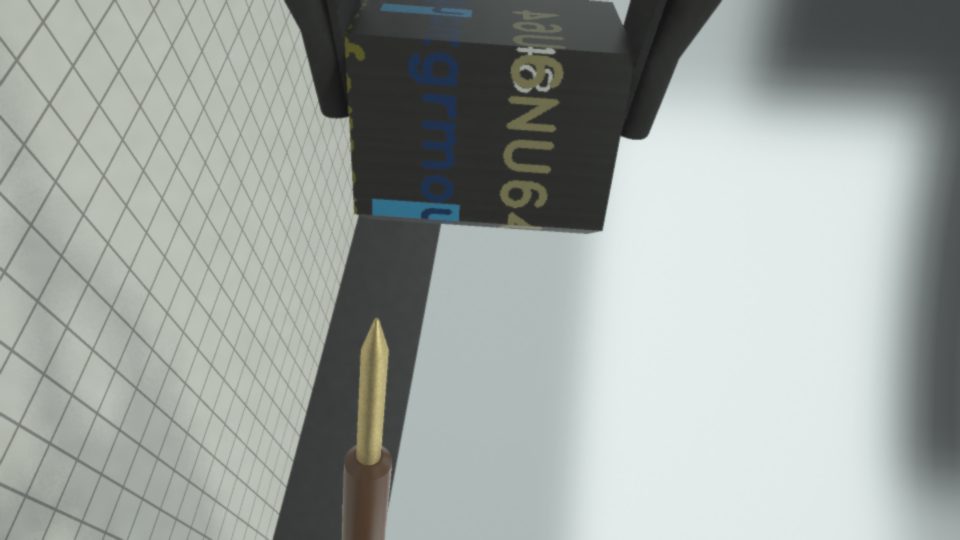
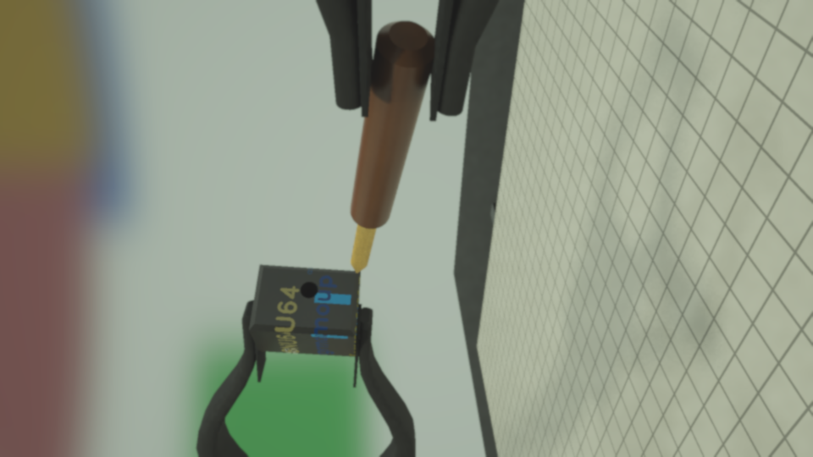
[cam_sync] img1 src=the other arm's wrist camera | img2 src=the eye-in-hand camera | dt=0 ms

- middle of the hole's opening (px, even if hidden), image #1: (477, 182)
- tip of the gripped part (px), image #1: (376, 319)
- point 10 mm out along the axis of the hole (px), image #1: (474, 231)
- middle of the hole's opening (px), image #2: (309, 289)
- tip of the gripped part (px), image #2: (357, 271)
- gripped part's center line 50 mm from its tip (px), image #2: (373, 195)
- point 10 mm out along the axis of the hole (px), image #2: (307, 279)
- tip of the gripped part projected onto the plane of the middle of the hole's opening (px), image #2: (356, 302)
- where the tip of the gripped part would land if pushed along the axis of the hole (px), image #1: (372, 186)
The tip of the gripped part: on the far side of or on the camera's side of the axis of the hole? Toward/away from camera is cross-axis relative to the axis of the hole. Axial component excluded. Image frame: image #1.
camera's side
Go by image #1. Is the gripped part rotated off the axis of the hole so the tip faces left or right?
right
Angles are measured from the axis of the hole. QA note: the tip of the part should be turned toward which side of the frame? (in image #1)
Left
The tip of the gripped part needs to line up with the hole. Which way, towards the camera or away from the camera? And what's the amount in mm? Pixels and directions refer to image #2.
away, 7 mm
